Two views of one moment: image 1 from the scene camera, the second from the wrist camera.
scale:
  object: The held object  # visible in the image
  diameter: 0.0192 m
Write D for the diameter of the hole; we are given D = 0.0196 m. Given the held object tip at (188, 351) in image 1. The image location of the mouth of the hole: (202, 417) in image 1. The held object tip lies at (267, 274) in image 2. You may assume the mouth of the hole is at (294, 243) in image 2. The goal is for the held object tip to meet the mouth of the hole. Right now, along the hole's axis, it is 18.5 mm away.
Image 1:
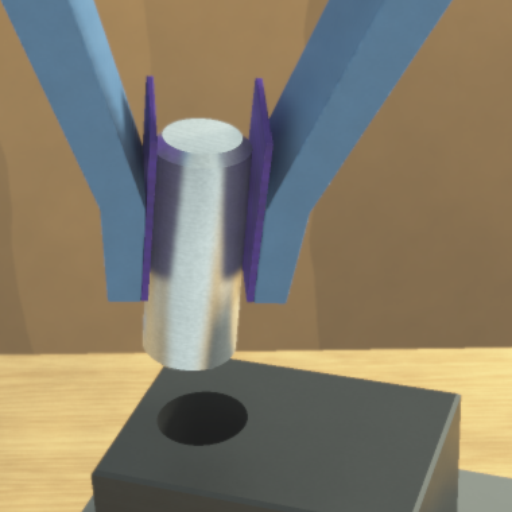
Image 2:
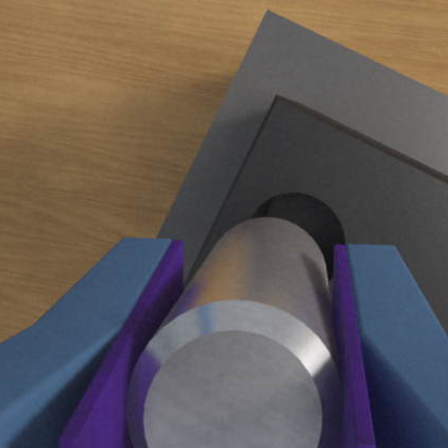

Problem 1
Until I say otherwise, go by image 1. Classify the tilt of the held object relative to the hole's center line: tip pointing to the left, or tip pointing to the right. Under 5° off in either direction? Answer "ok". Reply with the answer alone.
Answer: left
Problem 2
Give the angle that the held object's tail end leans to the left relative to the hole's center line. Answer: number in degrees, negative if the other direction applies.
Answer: -7
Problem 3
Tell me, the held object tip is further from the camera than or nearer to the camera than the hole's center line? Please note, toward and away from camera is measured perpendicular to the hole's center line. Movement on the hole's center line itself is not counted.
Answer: nearer
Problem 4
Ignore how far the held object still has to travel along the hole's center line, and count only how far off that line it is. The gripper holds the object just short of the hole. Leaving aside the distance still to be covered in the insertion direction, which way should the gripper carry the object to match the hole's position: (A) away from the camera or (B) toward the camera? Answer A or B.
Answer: A
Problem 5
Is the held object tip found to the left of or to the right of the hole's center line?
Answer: left
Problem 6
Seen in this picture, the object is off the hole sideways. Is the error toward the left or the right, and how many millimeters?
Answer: Toward the left, 2 mm
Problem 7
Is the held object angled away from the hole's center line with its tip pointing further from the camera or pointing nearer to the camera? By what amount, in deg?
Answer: 1° further
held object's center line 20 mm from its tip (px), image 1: (193, 269)
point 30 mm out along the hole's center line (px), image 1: (193, 298)
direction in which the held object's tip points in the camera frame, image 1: [-0.04, 0.85, 0.53]
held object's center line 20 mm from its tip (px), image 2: (258, 312)
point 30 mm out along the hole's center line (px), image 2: (266, 280)
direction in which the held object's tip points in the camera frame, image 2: [-0.02, -0.01, 1.00]
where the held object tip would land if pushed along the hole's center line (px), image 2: (284, 252)
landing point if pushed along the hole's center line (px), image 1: (194, 423)
